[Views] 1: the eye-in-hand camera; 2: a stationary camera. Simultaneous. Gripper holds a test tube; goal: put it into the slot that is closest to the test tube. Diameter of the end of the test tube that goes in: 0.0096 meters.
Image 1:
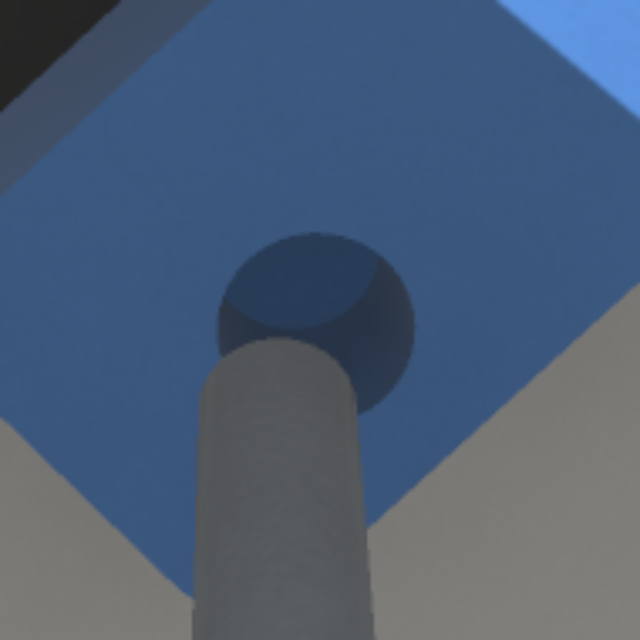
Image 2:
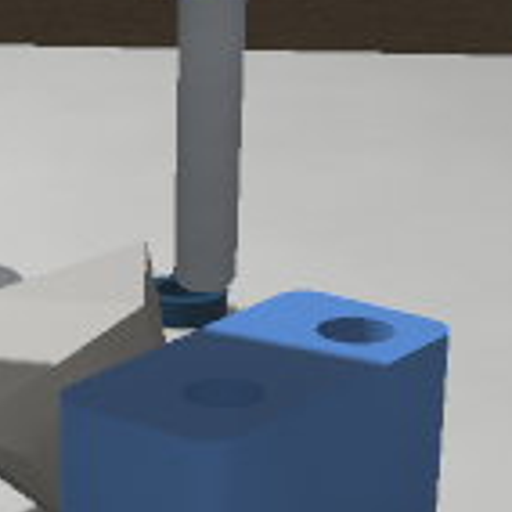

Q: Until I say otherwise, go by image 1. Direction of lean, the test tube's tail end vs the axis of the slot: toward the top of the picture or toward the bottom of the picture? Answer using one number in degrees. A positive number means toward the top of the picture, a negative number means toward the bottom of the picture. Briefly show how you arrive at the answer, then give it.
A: Tip at [277, 402]
20 mm back along its center line: [281, 561]
If it were straight, that would be at [295, 494]
The difference has a component of 68.1 px toward the bottom of the picture
At about 17.26 px/mm, that's 68.1 / 17.26 = 3.9 mm
Its tail end leans asin(3.9 / 20) = 11° that way, so its tip points toward the top of the picture
Final answer: -11
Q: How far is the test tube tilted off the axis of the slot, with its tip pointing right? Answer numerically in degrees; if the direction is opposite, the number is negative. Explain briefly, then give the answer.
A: Tip at [277, 402]
20 mm back along its center line: [281, 561]
If it were straight, that would be at [295, 494]
The difference has a component of 16.0 px left
At about 18.19 px/mm, that's 16.0 / 18.19 = 0.9 mm
Its tail end leans asin(0.9 / 20) = 3° that way, so its tip points right
Final answer: 3
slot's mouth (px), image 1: [316, 330]
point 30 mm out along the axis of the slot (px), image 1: [348, 448]
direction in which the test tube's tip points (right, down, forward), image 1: [-0.12, -0.45, 0.89]
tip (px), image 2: [204, 278]
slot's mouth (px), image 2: [224, 392]
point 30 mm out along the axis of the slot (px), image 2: [229, 208]
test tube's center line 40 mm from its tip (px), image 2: [211, 37]
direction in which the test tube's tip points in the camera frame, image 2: [0.02, 0.80, 0.60]
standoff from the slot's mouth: 19.0 mm
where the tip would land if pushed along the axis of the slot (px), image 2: [201, 393]
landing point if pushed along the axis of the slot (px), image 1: [263, 330]
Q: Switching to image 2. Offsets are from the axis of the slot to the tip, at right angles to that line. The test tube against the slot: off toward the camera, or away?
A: toward the camera
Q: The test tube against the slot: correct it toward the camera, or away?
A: away
